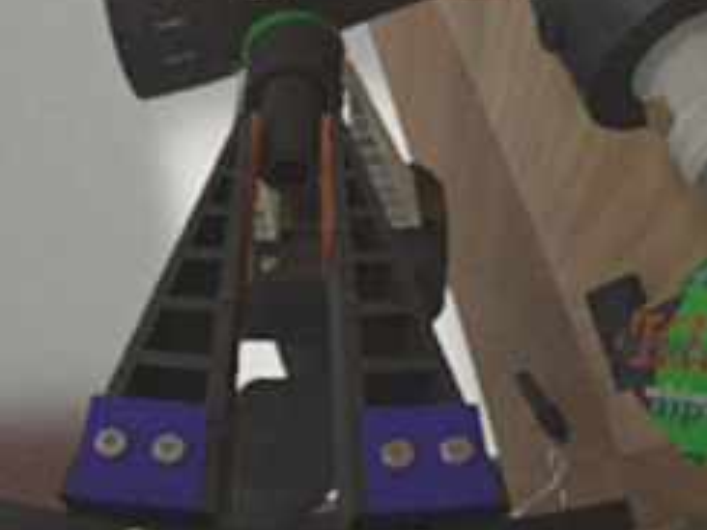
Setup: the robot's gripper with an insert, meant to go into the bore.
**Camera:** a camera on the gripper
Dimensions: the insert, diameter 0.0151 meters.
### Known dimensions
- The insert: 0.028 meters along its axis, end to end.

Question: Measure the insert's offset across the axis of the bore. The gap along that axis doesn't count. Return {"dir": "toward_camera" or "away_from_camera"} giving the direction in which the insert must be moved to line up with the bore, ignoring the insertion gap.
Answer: {"dir": "away_from_camera"}
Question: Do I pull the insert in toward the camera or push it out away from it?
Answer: Push it out away from the camera, 4 mm.
